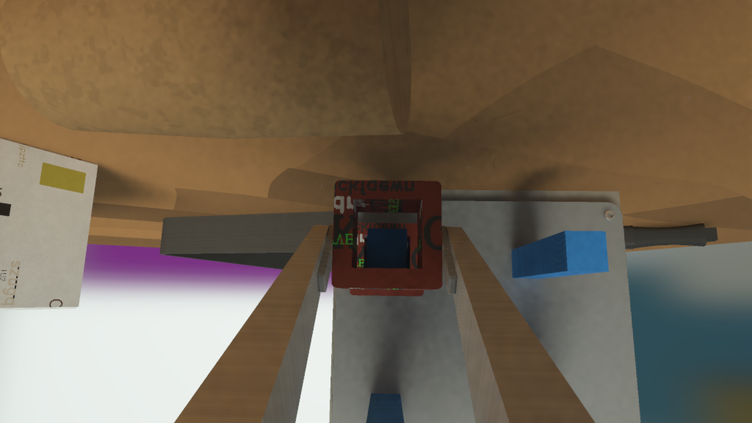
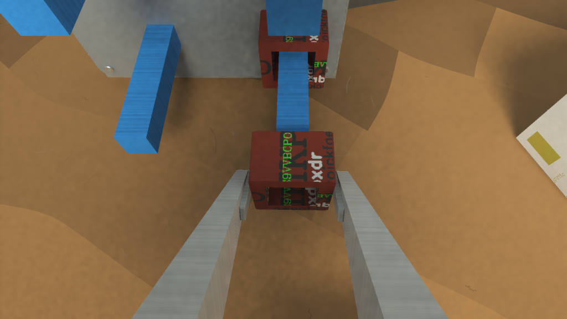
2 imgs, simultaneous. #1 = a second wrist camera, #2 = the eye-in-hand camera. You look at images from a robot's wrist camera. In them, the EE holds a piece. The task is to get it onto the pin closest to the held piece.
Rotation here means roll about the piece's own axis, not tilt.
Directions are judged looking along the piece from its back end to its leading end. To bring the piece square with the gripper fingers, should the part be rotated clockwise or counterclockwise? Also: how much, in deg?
0.0°
